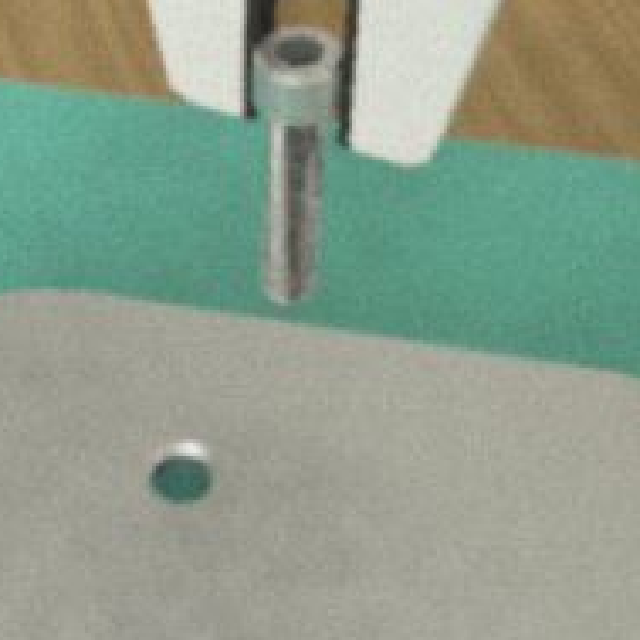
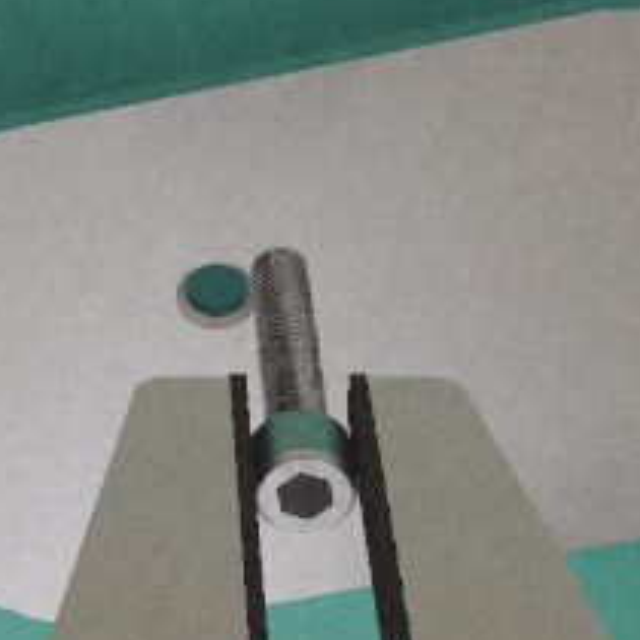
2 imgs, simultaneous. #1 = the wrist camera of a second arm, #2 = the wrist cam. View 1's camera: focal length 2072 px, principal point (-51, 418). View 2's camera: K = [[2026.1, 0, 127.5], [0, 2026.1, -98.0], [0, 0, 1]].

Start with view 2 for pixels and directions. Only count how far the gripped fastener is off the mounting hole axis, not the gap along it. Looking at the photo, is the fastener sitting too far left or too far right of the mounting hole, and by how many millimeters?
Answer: Too far right, 5.7 mm
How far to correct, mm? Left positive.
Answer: 5.7 mm
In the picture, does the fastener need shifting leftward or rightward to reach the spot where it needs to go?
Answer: It needs shifting leftward.
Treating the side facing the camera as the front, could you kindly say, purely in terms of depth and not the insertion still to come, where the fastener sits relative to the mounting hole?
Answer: In front of it
